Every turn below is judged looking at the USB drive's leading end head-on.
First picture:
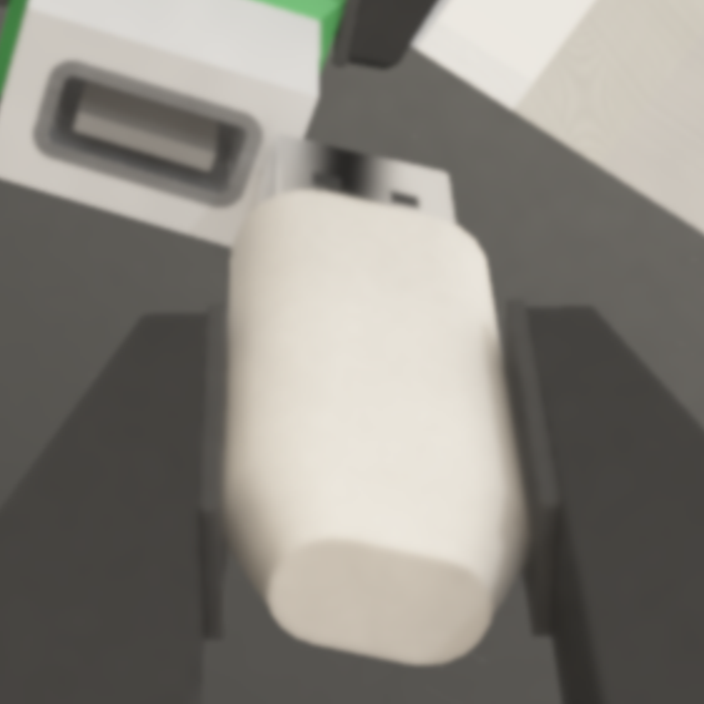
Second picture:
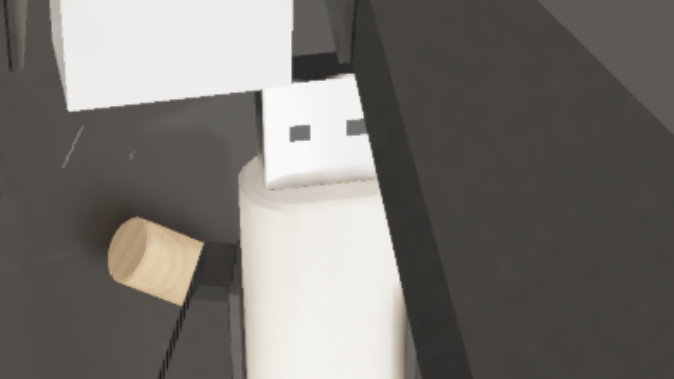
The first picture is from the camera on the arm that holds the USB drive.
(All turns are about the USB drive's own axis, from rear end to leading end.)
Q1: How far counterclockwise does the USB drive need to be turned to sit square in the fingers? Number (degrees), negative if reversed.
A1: -16
